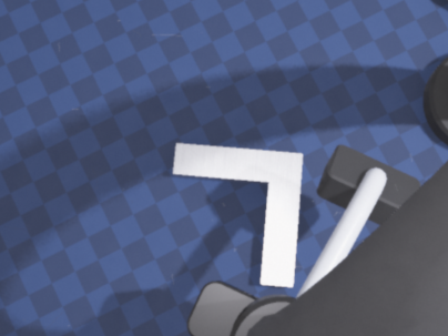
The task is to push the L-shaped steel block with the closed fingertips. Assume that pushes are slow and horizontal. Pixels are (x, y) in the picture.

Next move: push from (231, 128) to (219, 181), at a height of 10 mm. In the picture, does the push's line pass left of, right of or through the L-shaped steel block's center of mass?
Left of it

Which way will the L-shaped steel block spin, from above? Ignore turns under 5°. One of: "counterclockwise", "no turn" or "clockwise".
counterclockwise
